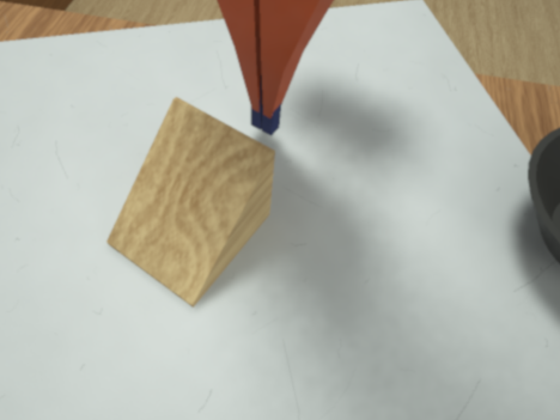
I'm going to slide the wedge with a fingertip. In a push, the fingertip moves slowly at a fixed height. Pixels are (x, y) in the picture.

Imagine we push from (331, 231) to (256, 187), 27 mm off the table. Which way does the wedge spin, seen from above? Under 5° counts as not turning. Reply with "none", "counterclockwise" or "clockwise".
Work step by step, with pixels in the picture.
In the picture, it goes mostly left.
The center of mass is at (199, 197). Projected to the push's height, it's at (196, 184).
The push's line passes above the center of mass.
Pushing left, above the center of mass, turns it counterclockwise.
Answer: counterclockwise
